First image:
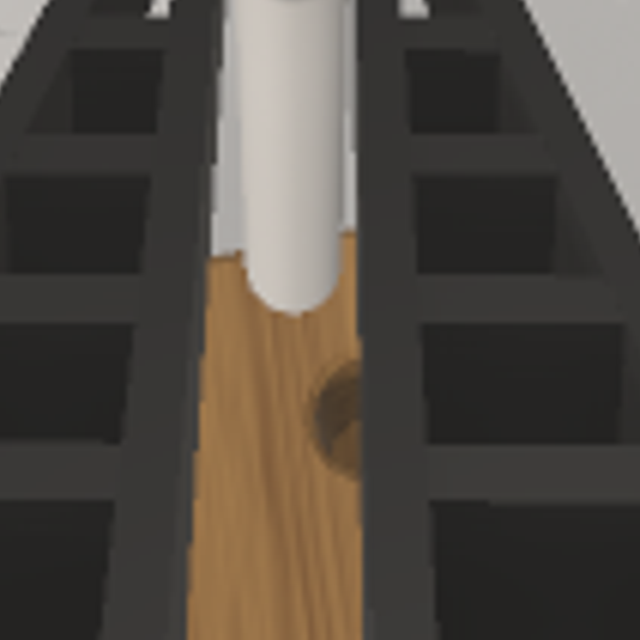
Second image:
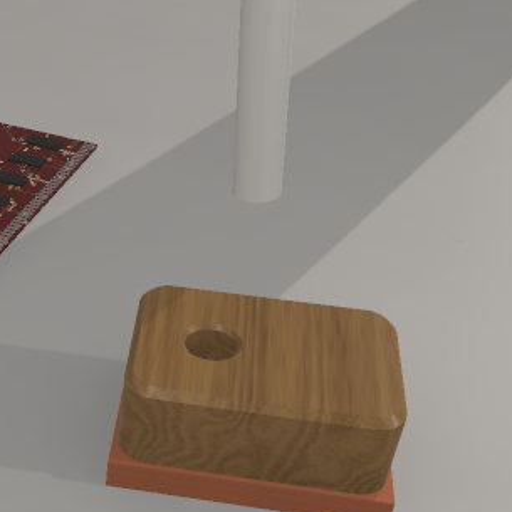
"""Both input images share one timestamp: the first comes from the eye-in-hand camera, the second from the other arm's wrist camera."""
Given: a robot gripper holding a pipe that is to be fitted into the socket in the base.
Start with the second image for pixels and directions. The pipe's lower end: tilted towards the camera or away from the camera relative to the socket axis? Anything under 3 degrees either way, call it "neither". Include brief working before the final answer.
If it were straight, the pipe would be seen about 62° from end-on
It's seen about 63° from end-on
Its top leans 63 - 62 = 1° away from the camera, so its lower end points towards the camera
Answer: neither
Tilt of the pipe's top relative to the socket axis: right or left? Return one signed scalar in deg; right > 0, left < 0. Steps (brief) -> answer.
Lower end at [256, 191]
30 mm back along its center line: [265, 36]
If it were straight, that would be at [283, 38]
The difference has a component of 17.7 px left
At about 5.79 px/mm, that's 17.7 / 5.79 = 3.1 mm
Its top leans asin(3.1 / 30) = 6° that way, so its lower end points right
Answer: -6
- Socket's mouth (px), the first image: [367, 411]
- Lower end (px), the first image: [293, 261]
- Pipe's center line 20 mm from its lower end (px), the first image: [293, 161]
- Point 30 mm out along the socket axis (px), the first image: [342, 287]
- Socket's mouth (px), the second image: [211, 341]
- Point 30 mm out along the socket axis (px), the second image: [230, 220]
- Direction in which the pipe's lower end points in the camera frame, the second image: [0.07, 0.79, 0.61]
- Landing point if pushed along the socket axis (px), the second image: [230, 344]
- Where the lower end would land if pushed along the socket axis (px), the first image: [329, 416]
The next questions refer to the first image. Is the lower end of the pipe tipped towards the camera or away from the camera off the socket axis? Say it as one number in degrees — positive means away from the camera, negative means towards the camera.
+2
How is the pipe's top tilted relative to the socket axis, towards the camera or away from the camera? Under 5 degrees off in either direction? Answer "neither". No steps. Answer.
neither
